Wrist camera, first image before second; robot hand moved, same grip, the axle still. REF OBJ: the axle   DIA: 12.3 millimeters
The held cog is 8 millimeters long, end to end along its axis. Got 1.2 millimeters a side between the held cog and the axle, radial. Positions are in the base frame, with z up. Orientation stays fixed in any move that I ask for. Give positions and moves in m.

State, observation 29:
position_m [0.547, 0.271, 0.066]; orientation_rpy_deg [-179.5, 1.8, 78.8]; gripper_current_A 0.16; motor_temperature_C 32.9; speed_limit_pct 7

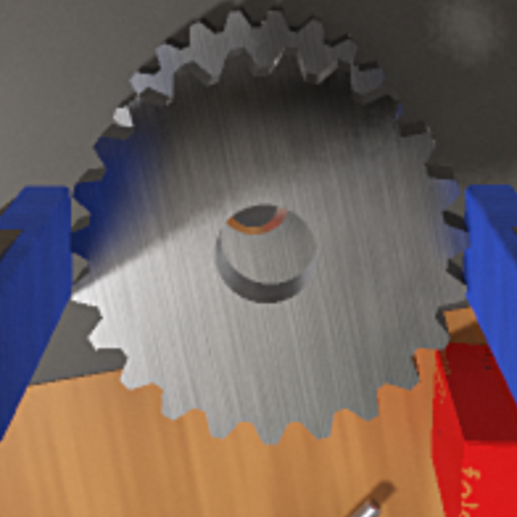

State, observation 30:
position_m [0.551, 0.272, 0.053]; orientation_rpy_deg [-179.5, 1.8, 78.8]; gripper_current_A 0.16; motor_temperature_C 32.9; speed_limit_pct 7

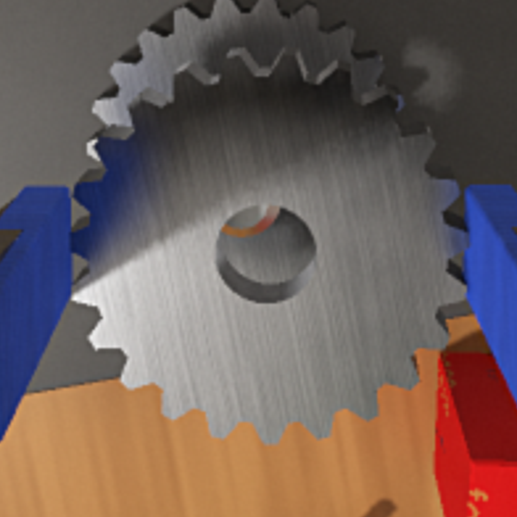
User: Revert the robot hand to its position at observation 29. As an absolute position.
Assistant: [0.547, 0.271, 0.066]
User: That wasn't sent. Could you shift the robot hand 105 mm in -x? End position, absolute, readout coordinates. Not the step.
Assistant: [0.446, 0.272, 0.053]
